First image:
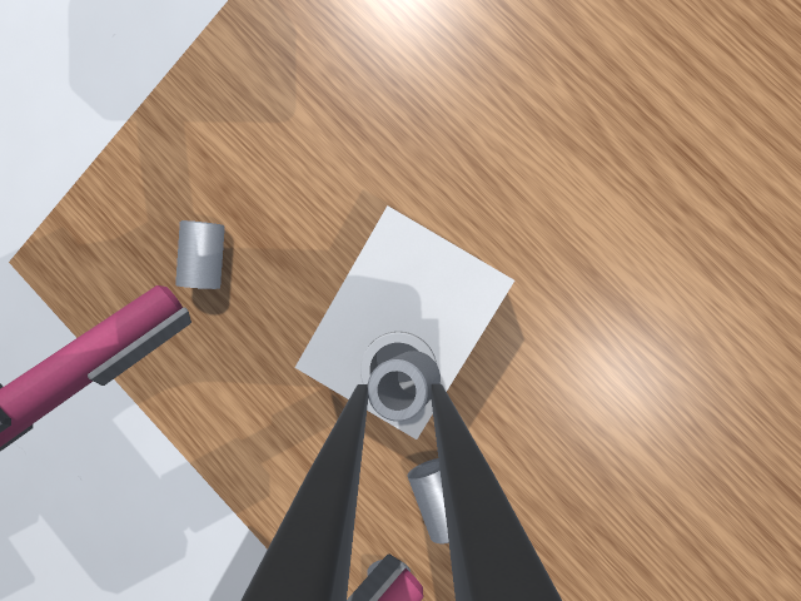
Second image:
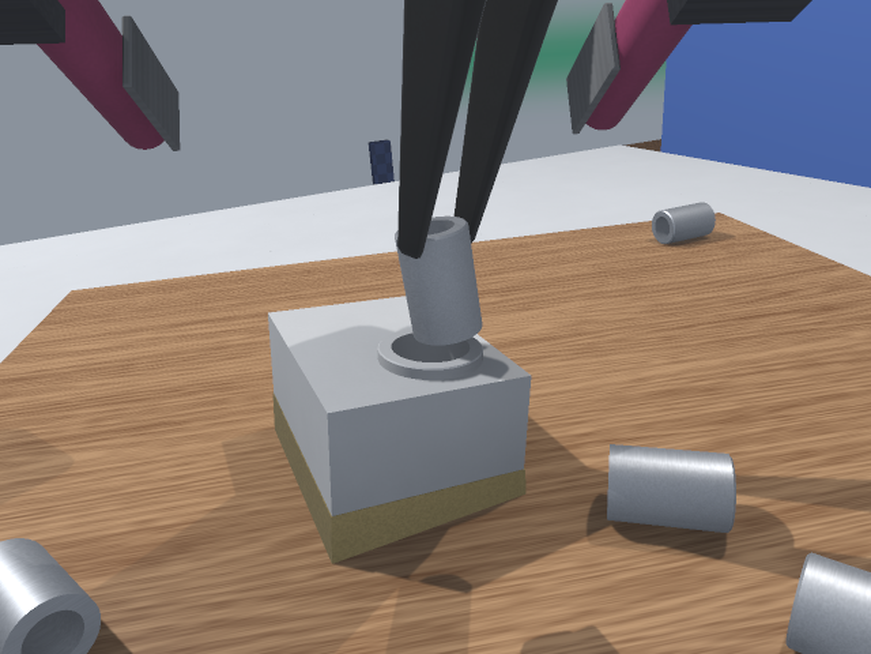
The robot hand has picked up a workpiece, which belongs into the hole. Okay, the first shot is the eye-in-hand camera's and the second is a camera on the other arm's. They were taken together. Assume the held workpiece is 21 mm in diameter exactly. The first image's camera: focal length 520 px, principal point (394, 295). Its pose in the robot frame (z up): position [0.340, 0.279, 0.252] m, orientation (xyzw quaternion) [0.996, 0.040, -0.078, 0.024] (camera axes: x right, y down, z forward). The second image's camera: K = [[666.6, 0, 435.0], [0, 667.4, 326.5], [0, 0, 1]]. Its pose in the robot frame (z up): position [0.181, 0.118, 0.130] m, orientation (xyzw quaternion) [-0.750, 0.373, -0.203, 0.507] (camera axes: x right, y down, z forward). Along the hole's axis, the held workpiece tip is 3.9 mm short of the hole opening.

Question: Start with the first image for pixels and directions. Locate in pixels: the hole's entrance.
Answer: (398, 370)

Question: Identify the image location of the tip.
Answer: (414, 377)

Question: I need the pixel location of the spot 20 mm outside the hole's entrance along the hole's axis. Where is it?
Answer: (395, 383)

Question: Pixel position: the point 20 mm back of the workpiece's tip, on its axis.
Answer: (403, 385)

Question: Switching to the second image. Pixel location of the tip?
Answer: (447, 328)

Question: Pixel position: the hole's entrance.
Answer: (430, 346)

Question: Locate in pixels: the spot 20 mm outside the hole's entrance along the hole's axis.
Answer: (431, 281)

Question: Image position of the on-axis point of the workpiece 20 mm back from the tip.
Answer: (437, 266)

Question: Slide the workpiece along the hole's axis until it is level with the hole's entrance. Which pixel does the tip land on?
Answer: (447, 340)

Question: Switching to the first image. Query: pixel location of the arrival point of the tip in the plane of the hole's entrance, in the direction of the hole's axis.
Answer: (414, 374)

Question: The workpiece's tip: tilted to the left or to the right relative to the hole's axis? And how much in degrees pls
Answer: 9° right

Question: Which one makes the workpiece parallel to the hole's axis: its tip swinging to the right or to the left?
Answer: left

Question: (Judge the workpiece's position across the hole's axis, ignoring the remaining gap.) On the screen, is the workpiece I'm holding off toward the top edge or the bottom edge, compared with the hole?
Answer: bottom

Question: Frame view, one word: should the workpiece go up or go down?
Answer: up

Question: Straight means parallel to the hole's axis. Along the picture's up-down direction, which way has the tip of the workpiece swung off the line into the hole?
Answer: Downward

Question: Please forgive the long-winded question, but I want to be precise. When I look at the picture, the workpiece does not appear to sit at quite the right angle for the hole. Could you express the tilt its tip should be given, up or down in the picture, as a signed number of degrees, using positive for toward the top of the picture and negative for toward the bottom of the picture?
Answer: +6°

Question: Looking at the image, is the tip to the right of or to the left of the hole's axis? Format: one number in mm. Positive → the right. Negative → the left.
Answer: 6.5

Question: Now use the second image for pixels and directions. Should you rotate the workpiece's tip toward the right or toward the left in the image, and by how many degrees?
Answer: Toward the left, 10°
